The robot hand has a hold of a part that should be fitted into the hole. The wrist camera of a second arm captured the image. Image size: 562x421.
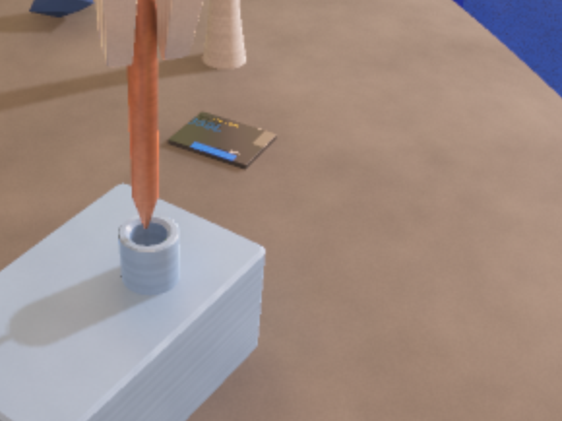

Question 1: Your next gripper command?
It's lined up and straight, so guide it straight in.
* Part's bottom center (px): (145, 227)
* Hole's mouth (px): (148, 231)
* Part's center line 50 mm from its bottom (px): (140, 11)
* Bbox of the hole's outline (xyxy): [129, 219, 167, 243]
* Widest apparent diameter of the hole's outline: 39 px
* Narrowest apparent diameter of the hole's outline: 24 px
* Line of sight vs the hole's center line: 51°
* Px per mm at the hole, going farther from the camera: 2.9
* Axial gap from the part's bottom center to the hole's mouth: 1 mm
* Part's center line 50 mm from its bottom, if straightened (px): (131, 13)
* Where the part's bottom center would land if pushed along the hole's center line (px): (146, 231)
